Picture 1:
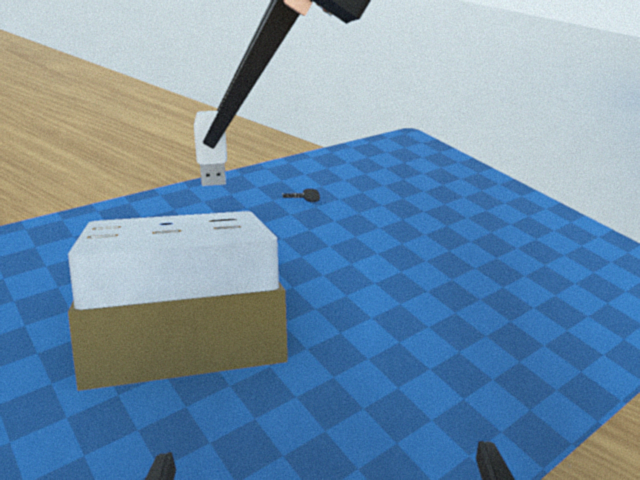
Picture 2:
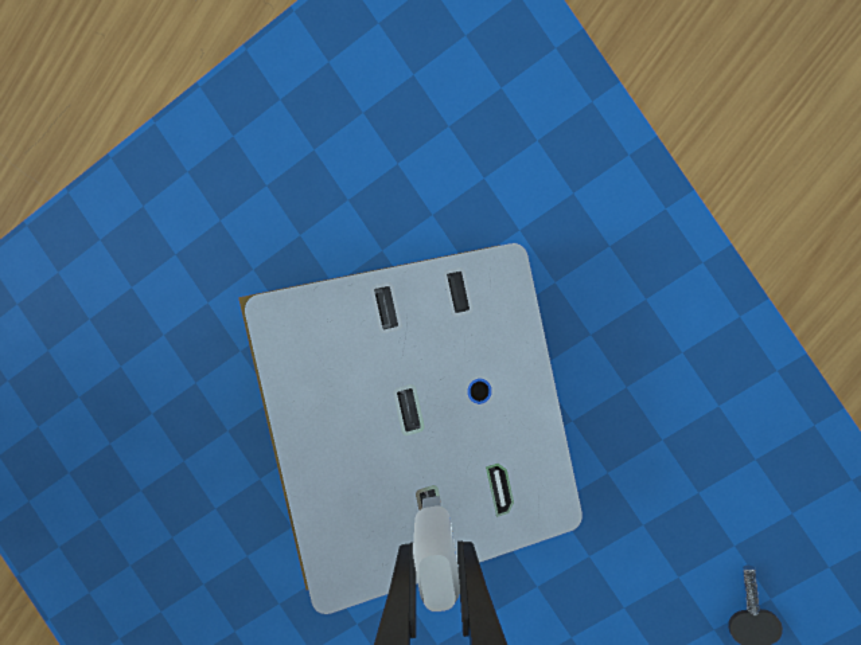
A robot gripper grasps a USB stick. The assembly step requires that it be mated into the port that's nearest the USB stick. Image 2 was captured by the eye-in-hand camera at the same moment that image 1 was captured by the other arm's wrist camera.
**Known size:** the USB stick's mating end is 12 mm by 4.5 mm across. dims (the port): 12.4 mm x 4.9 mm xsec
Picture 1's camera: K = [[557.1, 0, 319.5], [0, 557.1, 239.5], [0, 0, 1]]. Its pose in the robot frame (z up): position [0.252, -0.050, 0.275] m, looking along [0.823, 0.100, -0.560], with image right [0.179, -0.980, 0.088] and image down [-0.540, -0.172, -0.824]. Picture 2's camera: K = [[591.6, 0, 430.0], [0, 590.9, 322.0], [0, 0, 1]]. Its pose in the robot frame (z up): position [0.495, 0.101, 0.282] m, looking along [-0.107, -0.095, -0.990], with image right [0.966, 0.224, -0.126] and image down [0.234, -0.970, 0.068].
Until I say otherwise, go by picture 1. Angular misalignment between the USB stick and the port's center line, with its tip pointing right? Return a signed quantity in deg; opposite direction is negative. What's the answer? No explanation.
1
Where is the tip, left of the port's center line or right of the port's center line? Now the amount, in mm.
6 mm left
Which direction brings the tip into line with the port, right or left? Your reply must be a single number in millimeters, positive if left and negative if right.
-6
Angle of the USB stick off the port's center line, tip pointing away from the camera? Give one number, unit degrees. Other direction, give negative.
14
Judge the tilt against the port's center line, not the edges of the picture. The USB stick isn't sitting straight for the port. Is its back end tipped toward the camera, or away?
Toward
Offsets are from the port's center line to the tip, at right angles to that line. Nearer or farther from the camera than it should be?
nearer
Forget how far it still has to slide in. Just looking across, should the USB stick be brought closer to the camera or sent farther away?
farther away
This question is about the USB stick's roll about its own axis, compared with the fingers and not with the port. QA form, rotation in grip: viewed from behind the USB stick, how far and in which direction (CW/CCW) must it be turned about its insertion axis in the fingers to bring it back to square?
7° CW
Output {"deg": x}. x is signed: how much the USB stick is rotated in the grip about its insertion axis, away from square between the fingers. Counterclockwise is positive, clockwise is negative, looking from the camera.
{"deg": 7}
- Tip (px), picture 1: [213, 183]
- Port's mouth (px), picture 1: [227, 227]
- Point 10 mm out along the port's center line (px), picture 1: [226, 208]
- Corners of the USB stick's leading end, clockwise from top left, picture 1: [201, 182], [225, 181], [225, 184], [201, 186]
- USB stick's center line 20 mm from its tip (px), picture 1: [210, 145]
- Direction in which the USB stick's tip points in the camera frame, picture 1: [-0.02, 0.89, 0.45]
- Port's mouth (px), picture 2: [431, 510]
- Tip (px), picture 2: [434, 519]
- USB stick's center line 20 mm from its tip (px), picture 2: [435, 550]
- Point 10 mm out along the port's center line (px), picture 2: [440, 521]
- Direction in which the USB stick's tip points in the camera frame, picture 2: [0.00, -0.01, 1.00]
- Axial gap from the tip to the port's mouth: 24 mm
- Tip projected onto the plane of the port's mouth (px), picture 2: [413, 495]
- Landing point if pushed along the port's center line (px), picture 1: [216, 229]
